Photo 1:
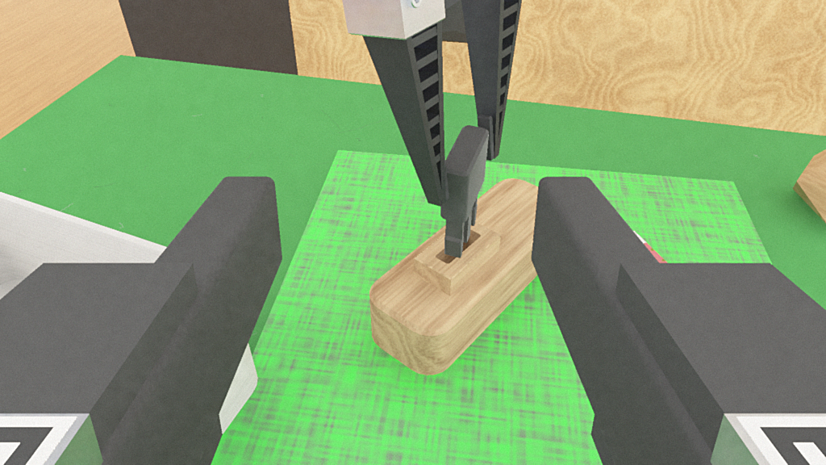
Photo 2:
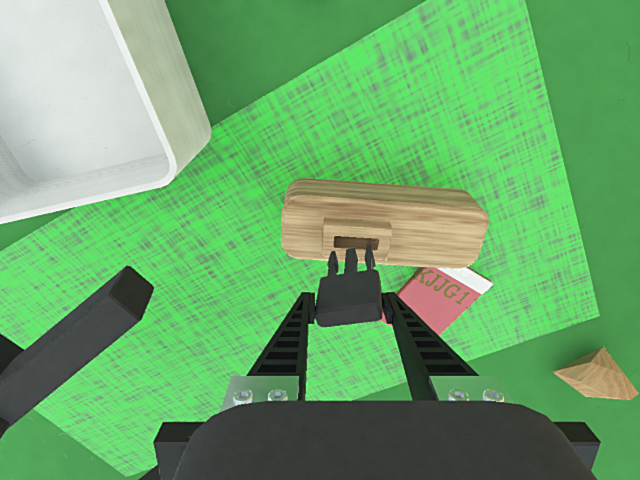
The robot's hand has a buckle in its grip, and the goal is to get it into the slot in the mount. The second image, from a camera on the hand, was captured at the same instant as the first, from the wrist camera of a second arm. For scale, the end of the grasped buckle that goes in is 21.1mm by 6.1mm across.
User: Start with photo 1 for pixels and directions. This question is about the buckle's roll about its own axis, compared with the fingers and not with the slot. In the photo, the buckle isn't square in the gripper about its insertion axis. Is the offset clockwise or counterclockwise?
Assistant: Counterclockwise

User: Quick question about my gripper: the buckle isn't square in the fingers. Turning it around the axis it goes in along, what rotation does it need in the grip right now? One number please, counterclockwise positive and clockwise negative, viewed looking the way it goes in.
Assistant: -15°

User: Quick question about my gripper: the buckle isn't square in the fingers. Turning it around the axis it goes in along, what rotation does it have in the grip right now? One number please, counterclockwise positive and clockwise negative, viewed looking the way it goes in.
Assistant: 15°

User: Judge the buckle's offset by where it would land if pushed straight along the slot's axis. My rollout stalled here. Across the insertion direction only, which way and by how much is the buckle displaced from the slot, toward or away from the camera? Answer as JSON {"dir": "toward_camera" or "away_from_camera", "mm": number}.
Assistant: {"dir": "toward_camera", "mm": 2.8}

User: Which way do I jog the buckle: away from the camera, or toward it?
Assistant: away

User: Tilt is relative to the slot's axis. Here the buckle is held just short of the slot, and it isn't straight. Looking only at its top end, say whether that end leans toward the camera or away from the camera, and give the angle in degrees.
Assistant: Toward the camera, 6°

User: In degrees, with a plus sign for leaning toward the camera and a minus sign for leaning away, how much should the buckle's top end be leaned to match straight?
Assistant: -6°

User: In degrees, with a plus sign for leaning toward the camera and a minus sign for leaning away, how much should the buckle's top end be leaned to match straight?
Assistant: -6°

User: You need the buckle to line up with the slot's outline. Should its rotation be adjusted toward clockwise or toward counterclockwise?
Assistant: It should be adjusted toward clockwise.

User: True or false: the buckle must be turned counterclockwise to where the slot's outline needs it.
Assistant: False
